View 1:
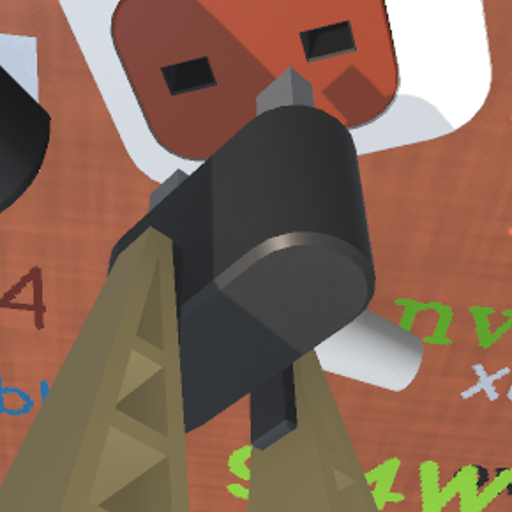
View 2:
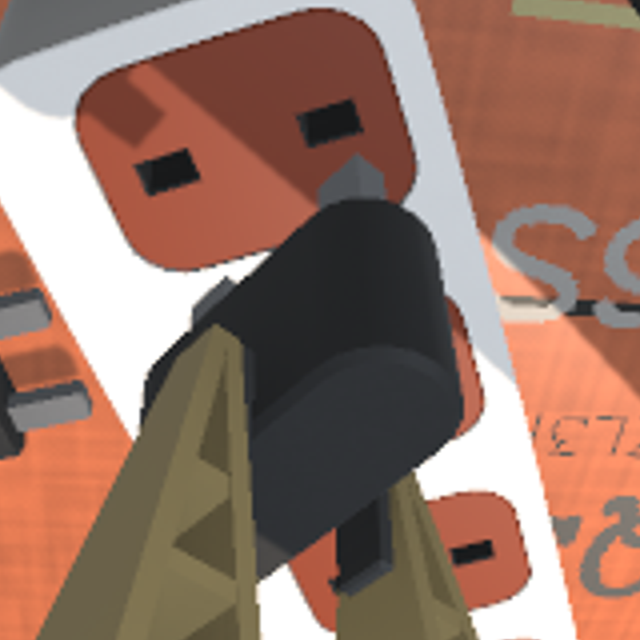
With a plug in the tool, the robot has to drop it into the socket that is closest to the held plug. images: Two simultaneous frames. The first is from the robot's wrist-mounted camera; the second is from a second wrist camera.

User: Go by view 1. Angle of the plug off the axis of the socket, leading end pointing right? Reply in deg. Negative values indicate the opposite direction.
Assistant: -2

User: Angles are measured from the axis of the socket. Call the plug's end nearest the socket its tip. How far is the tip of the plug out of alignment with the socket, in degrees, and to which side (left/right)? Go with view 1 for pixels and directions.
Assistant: 2 degrees, left

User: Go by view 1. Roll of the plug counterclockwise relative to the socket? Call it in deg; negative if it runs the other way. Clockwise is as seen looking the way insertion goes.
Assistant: 31

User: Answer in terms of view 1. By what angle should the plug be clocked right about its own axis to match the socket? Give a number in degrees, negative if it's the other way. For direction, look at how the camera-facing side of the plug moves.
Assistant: 31

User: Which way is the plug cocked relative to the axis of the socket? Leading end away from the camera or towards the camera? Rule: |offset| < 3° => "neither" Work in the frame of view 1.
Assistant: neither

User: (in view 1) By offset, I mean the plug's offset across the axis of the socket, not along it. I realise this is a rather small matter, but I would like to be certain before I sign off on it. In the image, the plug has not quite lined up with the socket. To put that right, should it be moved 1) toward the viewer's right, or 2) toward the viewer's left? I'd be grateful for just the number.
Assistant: 1

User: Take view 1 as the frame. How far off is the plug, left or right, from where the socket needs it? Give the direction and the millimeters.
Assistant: 3.7 mm left

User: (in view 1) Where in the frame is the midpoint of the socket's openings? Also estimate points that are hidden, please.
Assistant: (257,59)

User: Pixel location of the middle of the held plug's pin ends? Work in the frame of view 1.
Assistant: (227,139)

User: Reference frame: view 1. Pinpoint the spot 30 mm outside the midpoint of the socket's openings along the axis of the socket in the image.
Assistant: (252,180)

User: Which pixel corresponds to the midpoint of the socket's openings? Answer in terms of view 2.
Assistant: (247,148)

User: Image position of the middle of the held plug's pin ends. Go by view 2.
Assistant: (283,240)

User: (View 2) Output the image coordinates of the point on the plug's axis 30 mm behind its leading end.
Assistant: (284,420)

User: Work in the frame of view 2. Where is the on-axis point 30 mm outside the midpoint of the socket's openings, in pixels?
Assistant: (252,287)

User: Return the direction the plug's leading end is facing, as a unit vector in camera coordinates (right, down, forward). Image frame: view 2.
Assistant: [-0.01, -0.67, 0.74]

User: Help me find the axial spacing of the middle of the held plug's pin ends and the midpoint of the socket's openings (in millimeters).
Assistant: 21.2 mm

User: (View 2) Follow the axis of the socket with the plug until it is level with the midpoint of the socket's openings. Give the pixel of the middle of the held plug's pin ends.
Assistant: (276,147)

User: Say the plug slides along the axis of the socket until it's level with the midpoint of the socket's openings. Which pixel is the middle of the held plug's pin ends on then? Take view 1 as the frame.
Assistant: (233,58)

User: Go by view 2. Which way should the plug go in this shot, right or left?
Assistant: It should go left.
